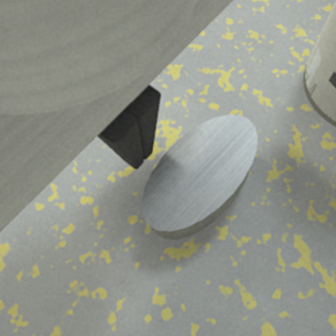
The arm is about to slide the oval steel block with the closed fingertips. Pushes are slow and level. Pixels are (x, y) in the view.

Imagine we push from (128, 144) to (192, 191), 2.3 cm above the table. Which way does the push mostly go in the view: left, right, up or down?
right

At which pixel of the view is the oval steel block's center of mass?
(202, 177)

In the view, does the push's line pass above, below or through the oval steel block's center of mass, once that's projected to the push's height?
Below it

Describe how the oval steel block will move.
It slides, and turns counterclockwise by about 25° (seen from above).
